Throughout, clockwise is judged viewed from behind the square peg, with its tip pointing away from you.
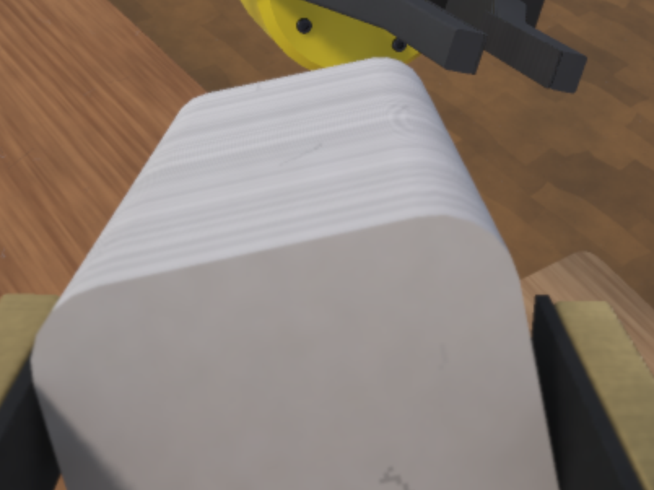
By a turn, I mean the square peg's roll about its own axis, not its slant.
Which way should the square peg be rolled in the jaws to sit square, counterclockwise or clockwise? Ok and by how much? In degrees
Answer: clockwise, 14 degrees
